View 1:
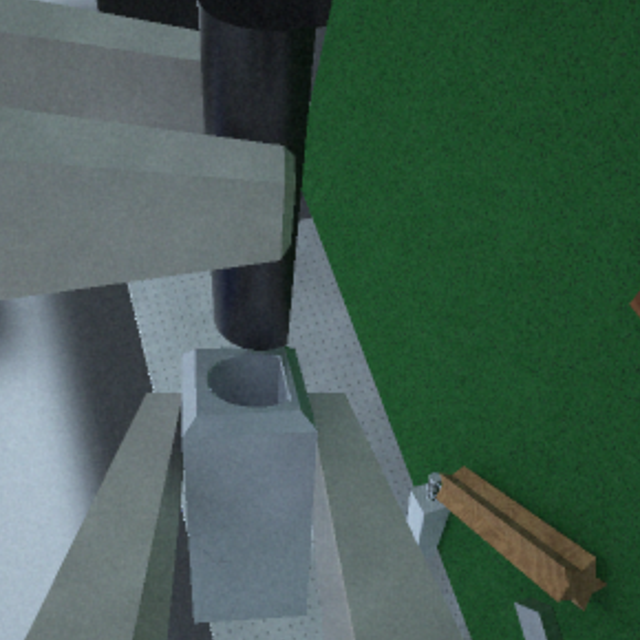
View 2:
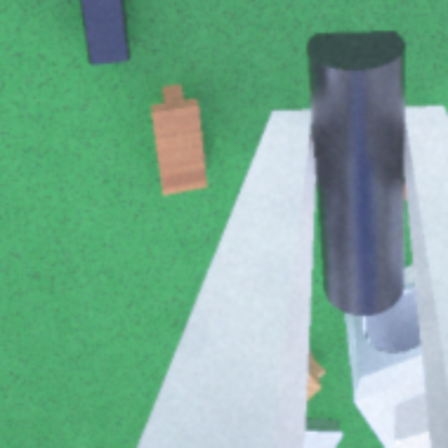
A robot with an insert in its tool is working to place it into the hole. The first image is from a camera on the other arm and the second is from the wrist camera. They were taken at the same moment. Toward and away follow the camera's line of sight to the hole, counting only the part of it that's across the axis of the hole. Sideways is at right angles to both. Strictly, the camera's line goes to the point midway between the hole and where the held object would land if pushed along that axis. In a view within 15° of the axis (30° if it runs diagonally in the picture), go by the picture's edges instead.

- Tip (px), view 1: (260, 313)
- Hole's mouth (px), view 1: (255, 377)
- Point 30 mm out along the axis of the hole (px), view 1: (256, 208)
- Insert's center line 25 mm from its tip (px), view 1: (264, 196)
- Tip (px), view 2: (363, 282)
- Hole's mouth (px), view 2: (402, 313)
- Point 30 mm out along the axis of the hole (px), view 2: (341, 207)
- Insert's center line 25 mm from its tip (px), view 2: (360, 180)
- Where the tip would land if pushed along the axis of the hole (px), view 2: (383, 316)
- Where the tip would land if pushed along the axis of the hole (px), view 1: (259, 365)
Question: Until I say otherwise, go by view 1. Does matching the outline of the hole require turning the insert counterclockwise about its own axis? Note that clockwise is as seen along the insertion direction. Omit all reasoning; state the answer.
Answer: Yes
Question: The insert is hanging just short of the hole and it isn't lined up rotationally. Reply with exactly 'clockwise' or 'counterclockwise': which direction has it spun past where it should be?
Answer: clockwise
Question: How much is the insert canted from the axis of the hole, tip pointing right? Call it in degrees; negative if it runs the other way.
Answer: -1.0
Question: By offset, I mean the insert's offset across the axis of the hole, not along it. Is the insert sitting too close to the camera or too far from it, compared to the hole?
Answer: Too far
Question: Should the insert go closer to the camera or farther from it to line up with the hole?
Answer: Closer
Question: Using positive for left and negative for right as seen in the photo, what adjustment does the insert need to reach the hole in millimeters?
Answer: +1 mm
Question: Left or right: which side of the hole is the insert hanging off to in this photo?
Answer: right
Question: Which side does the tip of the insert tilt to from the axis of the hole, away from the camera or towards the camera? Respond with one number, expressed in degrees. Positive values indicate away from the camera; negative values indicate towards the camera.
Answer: 21.4
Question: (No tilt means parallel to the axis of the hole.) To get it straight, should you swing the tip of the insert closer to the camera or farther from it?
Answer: closer
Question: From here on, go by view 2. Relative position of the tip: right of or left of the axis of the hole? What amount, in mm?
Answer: 3 mm left
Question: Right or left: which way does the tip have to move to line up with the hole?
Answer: Right
